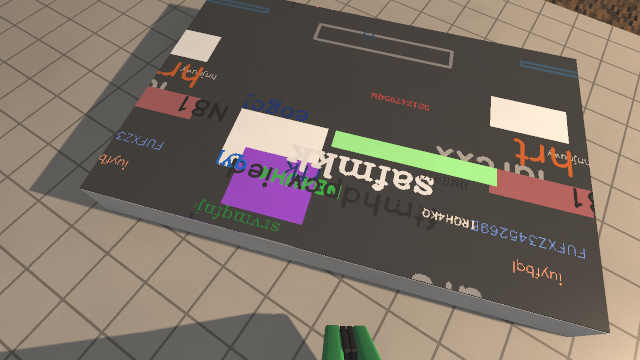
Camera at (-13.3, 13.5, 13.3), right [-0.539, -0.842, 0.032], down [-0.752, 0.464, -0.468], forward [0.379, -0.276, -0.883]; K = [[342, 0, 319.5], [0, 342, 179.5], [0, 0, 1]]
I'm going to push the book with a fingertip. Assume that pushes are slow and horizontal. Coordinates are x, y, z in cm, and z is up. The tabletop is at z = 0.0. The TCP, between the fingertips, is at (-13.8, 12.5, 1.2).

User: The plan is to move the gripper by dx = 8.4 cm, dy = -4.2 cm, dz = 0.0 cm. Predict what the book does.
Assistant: It slides, and turns clockwise by about 15° (seen from above).
